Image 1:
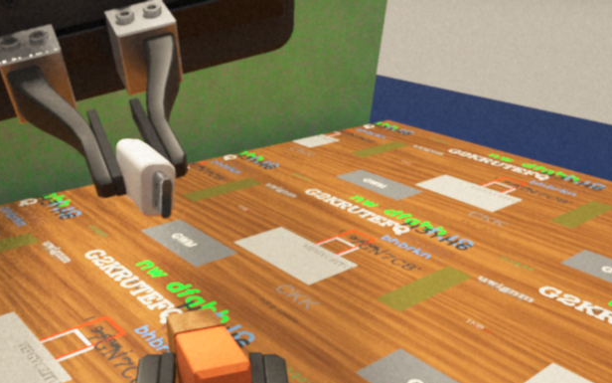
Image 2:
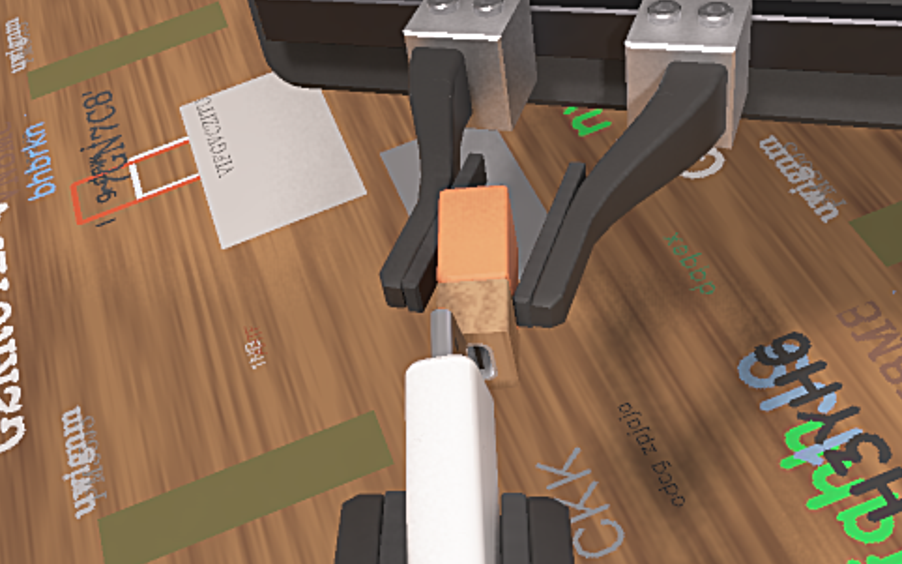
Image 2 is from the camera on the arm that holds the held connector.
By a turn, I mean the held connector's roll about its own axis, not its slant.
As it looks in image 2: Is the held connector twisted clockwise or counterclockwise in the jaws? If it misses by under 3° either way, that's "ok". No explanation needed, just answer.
Counterclockwise

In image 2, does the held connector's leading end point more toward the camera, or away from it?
Away
